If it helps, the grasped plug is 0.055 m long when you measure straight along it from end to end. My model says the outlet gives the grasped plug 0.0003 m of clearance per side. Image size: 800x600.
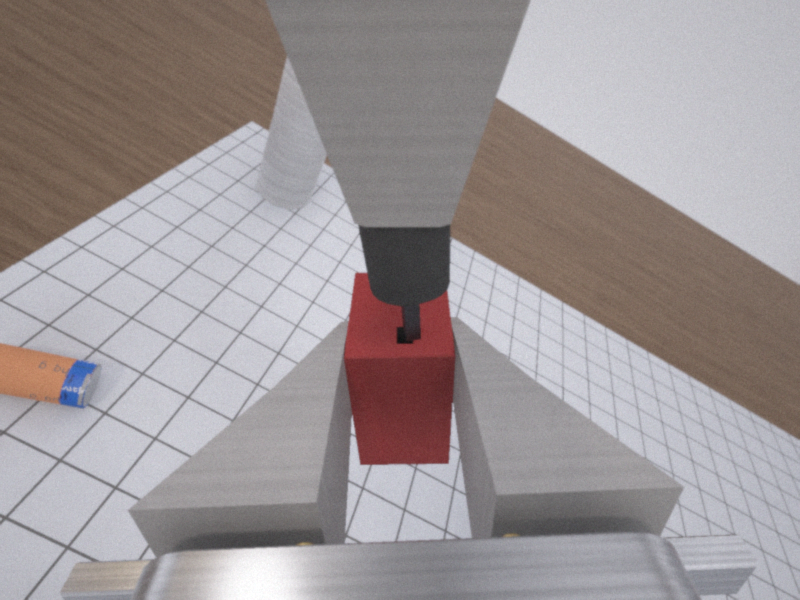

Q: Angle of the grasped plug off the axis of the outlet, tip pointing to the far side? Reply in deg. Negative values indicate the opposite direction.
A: +2
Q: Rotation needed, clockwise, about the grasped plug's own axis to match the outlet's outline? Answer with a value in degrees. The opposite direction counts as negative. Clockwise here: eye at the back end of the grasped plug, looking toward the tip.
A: +10
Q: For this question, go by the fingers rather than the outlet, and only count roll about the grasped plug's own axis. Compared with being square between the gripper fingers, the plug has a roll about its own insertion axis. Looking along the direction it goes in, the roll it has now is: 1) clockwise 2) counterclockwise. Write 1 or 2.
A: 2
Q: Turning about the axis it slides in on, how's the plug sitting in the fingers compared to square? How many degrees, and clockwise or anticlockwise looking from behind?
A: 11 degrees anticlockwise
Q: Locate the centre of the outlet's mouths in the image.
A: (404, 309)
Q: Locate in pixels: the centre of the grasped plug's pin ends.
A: (404, 307)
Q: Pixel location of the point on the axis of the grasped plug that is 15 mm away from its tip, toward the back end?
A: (401, 267)
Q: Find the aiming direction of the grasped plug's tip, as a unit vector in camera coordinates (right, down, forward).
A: [0.06, 0.74, 0.66]
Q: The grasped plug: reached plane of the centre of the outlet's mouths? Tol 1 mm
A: yes
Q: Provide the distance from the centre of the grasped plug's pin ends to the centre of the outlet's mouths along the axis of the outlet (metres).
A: 0.0007 m
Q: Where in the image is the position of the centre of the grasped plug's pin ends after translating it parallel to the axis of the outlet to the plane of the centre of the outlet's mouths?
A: (404, 309)
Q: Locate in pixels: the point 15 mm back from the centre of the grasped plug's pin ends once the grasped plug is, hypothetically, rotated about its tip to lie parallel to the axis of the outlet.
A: (403, 265)
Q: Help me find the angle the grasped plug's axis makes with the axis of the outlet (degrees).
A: 3 degrees
